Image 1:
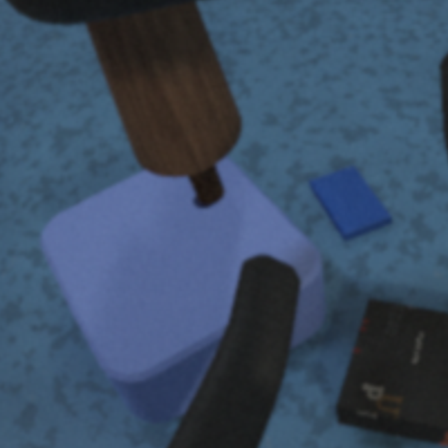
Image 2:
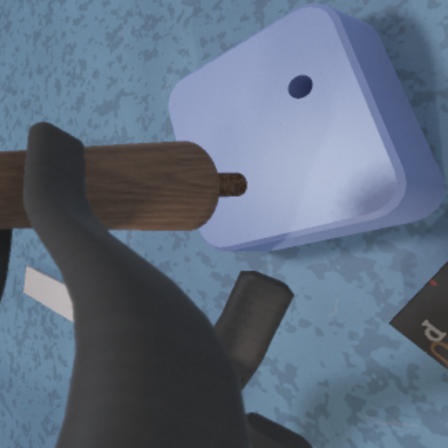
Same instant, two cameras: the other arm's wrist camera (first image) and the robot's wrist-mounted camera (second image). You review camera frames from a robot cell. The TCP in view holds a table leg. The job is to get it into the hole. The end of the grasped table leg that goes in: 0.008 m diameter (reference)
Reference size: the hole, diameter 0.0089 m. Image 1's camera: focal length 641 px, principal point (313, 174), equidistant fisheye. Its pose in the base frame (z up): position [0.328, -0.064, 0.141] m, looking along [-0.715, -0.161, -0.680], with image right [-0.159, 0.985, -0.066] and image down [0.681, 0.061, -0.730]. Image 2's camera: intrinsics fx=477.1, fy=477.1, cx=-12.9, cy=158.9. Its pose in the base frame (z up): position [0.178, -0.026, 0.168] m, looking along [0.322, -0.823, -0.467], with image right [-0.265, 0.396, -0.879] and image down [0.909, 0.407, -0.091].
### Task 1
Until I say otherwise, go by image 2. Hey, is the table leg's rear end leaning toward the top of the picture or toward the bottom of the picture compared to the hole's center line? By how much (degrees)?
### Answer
6 degrees down

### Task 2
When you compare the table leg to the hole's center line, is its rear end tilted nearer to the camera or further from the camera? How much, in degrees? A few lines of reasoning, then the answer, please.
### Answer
Tip at (237, 184)
50 mm back along its center line: (110, 187)
If it were straight, that would be at (122, 172)
The difference has a component of 9.4 px further from the camera
At about 2.59 px/mm, that's 9.4 / 2.59 = 3.6 mm
Its rear end leans asin(3.6 / 50) = 4° that way, so its tip points nearer to the camera
Answer: 4 degrees further

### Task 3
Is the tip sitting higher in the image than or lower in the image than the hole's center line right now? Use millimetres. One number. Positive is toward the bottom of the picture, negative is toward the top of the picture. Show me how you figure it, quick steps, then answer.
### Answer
Tip at (237, 184), hole at (300, 86)
Gap along the axis ≈ 37.9 mm
Pushed straight in, it lands at (304, 191)
Its miss has a component of 102.4 px toward the bottom of the picture
Scale that way ≈ 2.78 px/mm
Offset = 102.4 / 2.78 = 36.8 mm
Answer: +36.8

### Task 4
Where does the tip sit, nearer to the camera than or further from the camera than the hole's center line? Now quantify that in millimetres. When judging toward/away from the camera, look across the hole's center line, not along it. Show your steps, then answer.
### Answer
Image 2: tip at (237, 184), hole at (300, 86)
Image 1: tip at (211, 194), hole at (205, 199)
Let g be the gap along the axis, d the offset away from image 2's camera, and s the offset downward in image 2
s ≈ 36.8 mm
In image 2 it looks 4.1 mm out along the axis: 0.52 g + 0.84 d - 0.14 s = 4.1
In image 1 it looks 0.9 mm out along the axis: 0.73 g + 0.19 d - 0.66 s = 0.9
Solving: g = 37.7 mm, d = -12.3 mm
Answer: 12.3 mm nearer
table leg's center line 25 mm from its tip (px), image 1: (185, 128)
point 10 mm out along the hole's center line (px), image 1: (200, 178)
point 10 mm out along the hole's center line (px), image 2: (284, 82)
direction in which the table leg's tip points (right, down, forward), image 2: [0.92, 0.00, 0.38]
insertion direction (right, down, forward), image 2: [0.88, 0.09, 0.47]
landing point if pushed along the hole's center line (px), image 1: (233, 281)

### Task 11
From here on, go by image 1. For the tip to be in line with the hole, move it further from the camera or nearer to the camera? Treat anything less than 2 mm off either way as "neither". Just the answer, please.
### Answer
further

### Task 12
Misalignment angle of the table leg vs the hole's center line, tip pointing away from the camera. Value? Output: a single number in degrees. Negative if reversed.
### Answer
+5

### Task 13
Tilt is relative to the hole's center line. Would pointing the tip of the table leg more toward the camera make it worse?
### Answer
No
